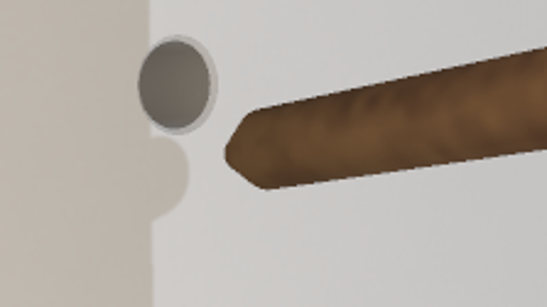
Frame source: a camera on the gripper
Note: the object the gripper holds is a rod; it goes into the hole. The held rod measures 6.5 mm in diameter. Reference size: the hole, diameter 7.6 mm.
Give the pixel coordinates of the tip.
[235, 154]
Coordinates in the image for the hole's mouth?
[178, 84]
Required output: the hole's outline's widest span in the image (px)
89 px
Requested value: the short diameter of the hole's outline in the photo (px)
71 px
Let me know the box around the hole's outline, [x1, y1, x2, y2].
[142, 40, 213, 129]
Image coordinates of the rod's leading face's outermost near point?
[223, 154]
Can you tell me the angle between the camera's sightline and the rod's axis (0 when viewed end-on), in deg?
39°
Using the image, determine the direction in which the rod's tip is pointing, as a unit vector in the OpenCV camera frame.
[-0.66, 0.19, 0.72]
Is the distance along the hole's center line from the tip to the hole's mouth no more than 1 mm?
no
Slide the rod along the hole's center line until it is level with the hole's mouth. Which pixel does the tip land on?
[183, 151]
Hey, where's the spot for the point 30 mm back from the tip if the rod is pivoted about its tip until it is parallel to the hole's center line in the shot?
[525, 171]
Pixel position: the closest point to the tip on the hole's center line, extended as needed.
[231, 84]
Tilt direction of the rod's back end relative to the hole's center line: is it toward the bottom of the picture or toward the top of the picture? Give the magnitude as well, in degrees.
up, 8°
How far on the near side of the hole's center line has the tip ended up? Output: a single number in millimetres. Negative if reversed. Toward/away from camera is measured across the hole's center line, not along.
-0.7
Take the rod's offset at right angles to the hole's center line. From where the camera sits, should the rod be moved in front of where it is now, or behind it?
in front
